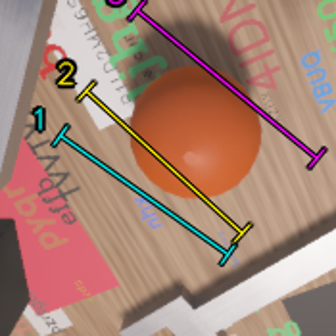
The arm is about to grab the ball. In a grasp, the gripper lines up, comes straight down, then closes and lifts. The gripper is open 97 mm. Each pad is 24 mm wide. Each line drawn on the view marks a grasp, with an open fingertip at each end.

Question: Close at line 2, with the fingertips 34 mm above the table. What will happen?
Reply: It's held firmly, and lifts cleanly.
